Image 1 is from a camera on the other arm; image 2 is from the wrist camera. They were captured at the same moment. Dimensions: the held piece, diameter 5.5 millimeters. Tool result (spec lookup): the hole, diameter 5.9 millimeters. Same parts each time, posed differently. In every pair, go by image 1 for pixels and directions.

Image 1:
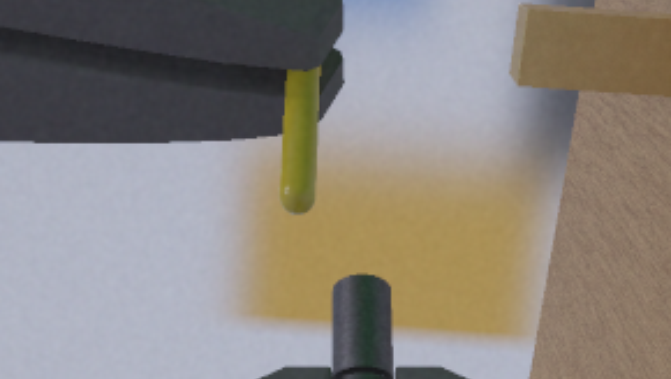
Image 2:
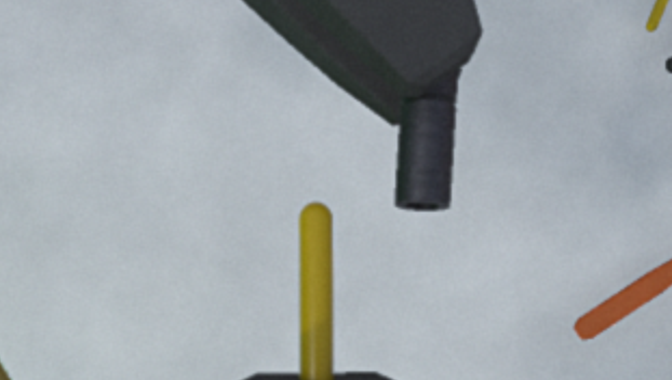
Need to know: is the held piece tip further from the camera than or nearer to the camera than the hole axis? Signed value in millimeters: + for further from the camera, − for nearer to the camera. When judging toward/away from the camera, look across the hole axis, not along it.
-17.6

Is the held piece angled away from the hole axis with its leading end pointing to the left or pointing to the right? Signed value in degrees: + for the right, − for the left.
-0.4

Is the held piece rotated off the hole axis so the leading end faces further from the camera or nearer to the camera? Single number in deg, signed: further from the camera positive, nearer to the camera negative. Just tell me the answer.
-3.8

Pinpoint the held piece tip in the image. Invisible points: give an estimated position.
(296, 210)

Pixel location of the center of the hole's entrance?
(361, 290)

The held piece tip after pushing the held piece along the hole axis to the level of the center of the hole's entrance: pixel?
(296, 222)

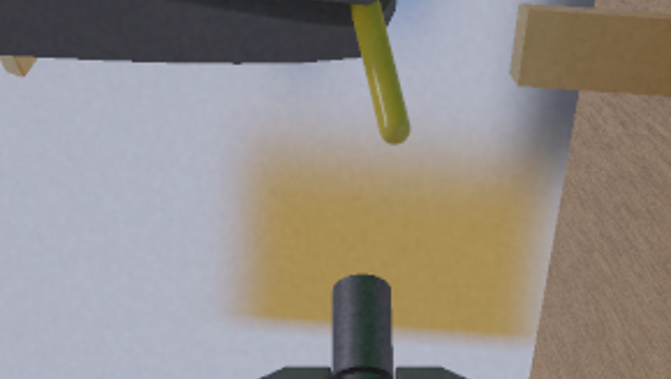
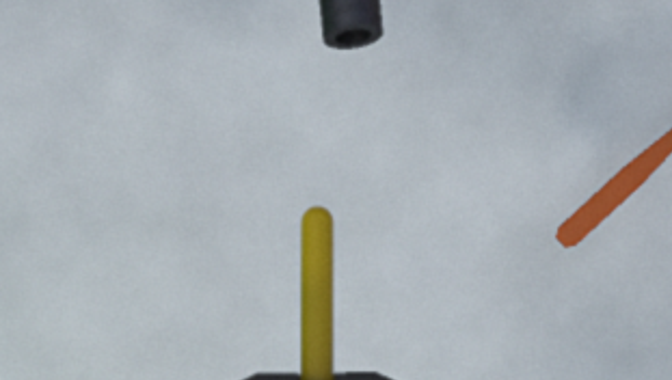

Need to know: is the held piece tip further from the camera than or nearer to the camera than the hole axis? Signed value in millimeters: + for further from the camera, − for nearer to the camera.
-7.8

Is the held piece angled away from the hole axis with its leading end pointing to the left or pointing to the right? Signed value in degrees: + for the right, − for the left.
9.4

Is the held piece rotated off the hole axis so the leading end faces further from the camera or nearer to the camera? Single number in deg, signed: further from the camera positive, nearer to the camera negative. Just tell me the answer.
6.0

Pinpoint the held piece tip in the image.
(397, 141)

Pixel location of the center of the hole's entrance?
(361, 290)

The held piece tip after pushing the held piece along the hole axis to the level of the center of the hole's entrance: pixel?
(402, 261)

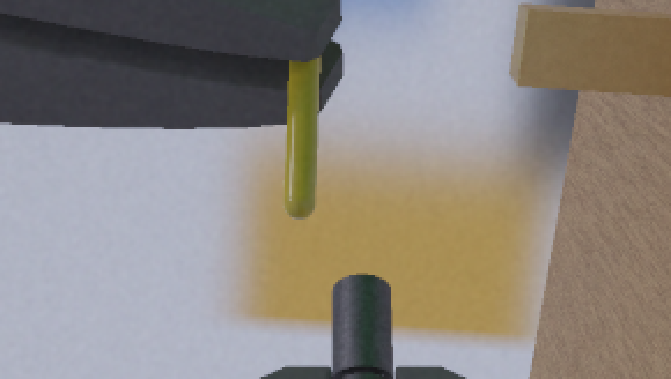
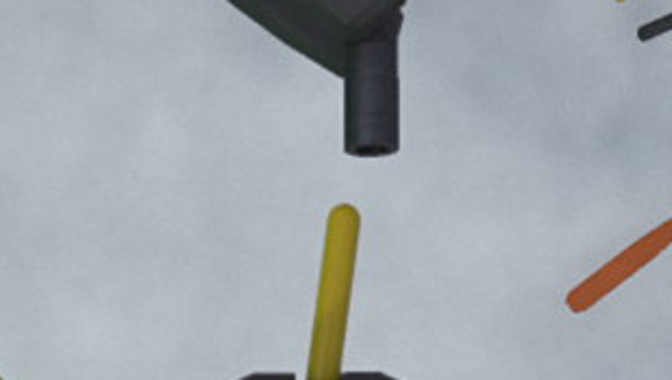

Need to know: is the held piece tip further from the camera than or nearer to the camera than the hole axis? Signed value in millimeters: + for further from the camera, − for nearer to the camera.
-4.3

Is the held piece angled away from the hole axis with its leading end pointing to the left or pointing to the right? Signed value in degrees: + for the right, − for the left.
-0.6

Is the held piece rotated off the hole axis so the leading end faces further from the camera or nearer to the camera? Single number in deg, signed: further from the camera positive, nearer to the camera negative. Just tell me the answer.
8.1

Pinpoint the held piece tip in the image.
(298, 217)

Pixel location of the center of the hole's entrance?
(361, 290)

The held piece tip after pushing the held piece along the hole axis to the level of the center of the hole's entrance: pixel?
(296, 274)
